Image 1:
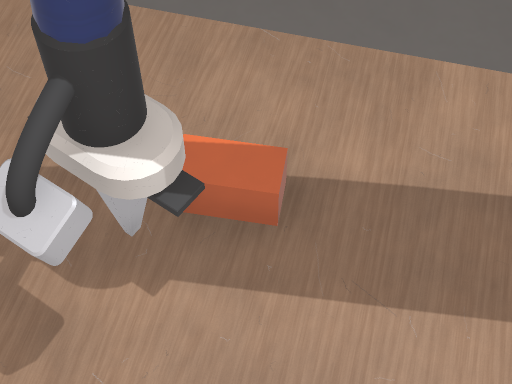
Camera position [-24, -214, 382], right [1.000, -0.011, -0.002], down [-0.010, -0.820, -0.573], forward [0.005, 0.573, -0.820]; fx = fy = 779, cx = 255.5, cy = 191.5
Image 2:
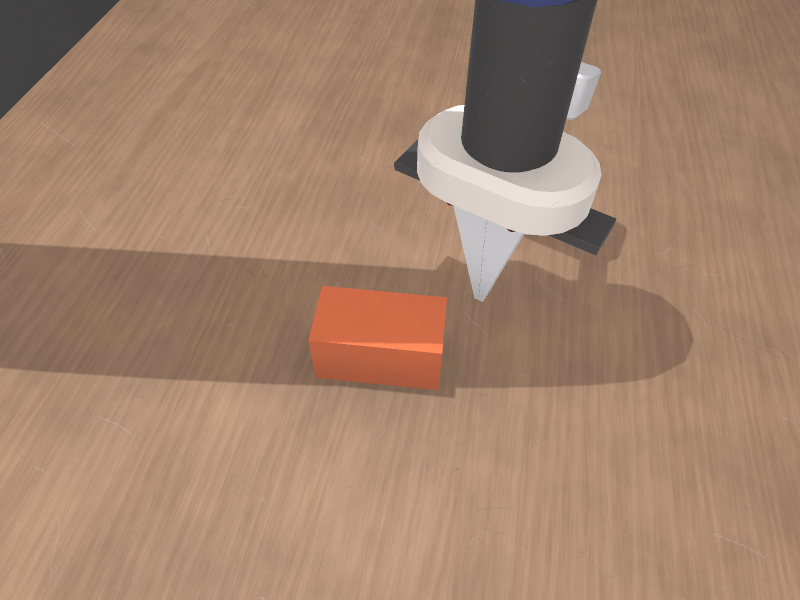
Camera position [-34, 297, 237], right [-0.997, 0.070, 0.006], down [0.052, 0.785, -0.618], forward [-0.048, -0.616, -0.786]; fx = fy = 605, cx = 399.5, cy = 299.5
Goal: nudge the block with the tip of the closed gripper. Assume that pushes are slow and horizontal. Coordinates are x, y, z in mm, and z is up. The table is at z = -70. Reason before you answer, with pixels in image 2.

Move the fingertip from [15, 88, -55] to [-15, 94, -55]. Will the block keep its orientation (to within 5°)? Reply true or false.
Center of mass: [380, 338]
Path: [289, 333] to [339, 338]
The line of the push goes through the center of mass.
That leaves almost no lever to turn it.
Answer: true
